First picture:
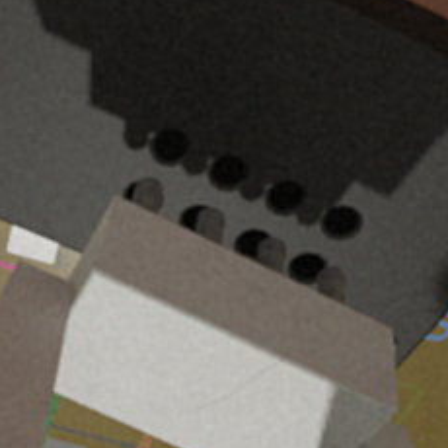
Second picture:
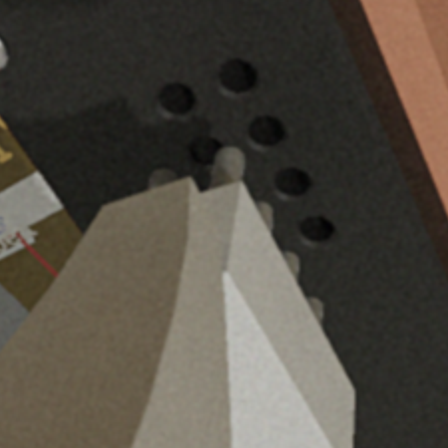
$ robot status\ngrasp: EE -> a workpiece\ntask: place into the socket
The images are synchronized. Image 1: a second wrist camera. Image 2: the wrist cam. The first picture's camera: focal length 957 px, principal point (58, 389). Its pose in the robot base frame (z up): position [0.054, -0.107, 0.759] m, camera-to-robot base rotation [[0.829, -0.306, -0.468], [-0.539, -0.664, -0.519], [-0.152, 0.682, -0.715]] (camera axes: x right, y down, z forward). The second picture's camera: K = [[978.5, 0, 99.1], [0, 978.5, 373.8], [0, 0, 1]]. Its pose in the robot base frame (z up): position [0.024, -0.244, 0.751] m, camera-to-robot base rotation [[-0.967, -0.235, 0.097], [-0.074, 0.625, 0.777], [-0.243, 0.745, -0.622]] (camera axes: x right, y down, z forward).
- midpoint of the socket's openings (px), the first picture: (241, 210)
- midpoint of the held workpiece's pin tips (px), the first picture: (224, 258)
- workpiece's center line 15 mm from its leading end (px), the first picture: (213, 341)
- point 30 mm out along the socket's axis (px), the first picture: (237, 366)
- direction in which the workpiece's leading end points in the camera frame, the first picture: [0.20, -0.69, 0.69]
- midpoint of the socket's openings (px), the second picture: (249, 169)
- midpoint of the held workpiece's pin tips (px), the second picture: (240, 246)
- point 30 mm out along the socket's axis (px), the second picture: (206, 345)
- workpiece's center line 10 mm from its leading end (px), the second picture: (230, 307)
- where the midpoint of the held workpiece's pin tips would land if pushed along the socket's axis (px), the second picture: (255, 182)
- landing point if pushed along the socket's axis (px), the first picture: (227, 203)

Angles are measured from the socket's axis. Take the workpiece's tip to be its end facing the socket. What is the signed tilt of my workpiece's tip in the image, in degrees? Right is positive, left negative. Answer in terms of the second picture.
-3°

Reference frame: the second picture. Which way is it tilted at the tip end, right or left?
left

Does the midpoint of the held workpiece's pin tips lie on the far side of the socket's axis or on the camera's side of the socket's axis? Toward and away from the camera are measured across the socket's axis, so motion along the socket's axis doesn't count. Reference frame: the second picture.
far side

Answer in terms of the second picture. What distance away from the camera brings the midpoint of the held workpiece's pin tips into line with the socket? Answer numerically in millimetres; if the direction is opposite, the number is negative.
-1.8

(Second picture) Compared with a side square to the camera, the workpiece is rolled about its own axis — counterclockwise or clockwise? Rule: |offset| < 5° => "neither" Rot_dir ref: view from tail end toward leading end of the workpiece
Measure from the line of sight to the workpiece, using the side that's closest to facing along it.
counterclockwise

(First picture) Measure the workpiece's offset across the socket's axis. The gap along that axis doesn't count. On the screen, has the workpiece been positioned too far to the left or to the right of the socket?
It has been positioned too far to the left.

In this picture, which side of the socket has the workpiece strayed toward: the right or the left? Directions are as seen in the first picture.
It has strayed toward the left.
